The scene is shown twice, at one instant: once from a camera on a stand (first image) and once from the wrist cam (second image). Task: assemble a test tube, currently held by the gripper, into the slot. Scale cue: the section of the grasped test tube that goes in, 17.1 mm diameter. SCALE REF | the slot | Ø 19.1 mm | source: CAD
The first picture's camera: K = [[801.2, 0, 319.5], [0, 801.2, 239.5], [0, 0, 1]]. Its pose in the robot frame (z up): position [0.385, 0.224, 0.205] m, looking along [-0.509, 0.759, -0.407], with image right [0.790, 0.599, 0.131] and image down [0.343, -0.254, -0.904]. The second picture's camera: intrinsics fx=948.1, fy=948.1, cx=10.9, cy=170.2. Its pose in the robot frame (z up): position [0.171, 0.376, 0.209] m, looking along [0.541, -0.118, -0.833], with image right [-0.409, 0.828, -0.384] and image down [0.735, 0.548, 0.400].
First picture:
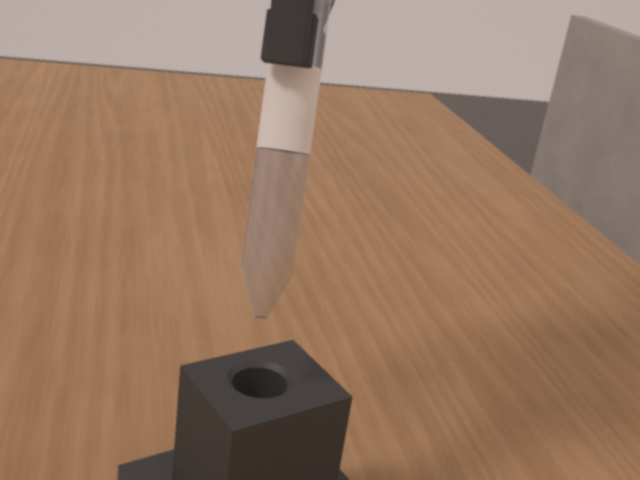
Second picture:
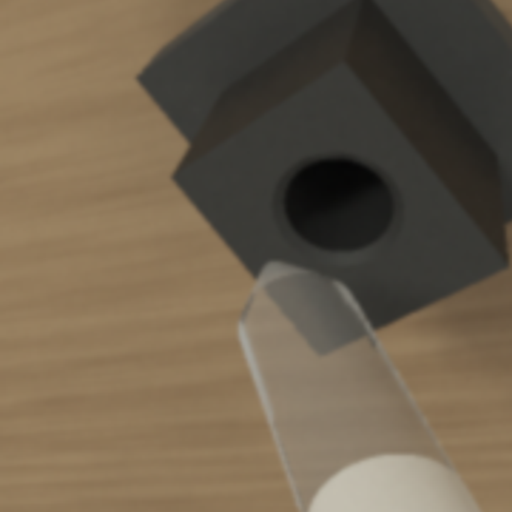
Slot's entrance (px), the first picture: [260, 378]
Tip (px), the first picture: [260, 317]
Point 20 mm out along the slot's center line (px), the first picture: [266, 328]
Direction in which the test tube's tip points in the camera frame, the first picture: [-0.14, 0.99, 0.05]
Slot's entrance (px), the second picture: [336, 210]
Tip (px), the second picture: [274, 273]
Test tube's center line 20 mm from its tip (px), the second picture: [307, 343]
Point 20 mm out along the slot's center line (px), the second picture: [324, 263]
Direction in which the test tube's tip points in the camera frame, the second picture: [0.03, -0.39, 0.92]
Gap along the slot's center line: 27.9 mm
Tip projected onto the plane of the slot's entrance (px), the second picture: [298, 198]
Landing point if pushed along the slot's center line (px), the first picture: [252, 388]

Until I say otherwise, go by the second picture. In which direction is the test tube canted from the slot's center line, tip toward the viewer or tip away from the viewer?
Away

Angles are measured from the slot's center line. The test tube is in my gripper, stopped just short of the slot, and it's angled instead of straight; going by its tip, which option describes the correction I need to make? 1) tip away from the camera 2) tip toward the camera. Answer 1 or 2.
2

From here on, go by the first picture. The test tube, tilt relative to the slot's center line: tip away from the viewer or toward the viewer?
Toward

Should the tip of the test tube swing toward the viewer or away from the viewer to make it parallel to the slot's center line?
Away
